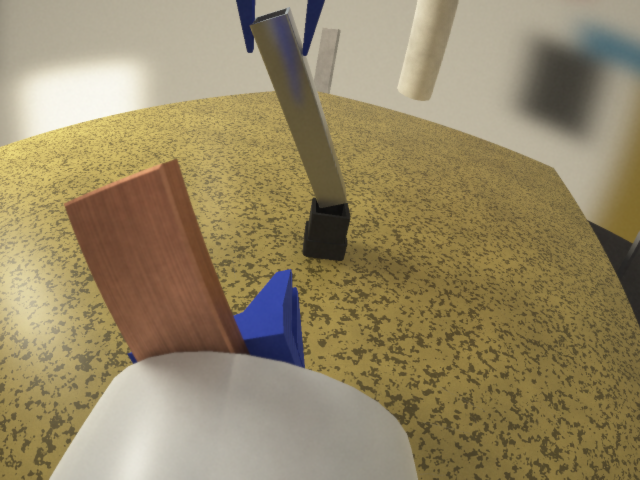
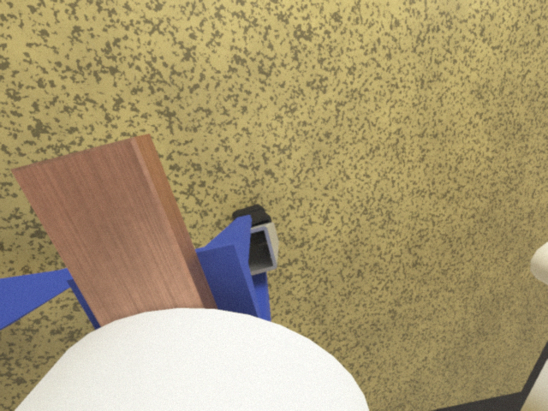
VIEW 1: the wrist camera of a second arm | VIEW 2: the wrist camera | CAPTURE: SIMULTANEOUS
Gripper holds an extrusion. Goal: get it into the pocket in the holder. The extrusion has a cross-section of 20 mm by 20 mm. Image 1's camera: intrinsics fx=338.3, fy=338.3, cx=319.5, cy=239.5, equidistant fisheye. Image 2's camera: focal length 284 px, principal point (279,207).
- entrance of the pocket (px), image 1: (330,207)
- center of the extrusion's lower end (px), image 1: (332,196)
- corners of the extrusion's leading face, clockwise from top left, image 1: (319,189), (345,184), (347,202), (319,208)
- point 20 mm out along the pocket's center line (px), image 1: (335,182)
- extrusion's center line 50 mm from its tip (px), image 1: (313,139)
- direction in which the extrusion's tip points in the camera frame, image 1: [0.26, 0.62, 0.74]
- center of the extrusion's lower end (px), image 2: (265,235)
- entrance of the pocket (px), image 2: (260,232)
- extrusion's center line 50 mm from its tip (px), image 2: (262,239)
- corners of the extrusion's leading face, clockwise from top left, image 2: (252,227), (273,221), (279,242), (258,248)
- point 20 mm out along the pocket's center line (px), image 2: (267,240)
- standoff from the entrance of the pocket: 8 mm
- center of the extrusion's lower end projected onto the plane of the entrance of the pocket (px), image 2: (262,231)
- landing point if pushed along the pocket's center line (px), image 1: (330,206)
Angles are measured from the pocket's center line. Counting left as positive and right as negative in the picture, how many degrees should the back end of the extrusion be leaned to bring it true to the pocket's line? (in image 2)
-21.7°
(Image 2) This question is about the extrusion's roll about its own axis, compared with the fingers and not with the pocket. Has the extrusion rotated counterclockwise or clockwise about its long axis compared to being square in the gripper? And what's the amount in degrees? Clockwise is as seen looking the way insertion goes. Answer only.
counterclockwise, 0.2°
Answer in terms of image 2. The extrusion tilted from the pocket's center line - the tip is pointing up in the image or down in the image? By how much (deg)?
down, 19.6°
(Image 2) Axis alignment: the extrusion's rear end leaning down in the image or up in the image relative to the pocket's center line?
up
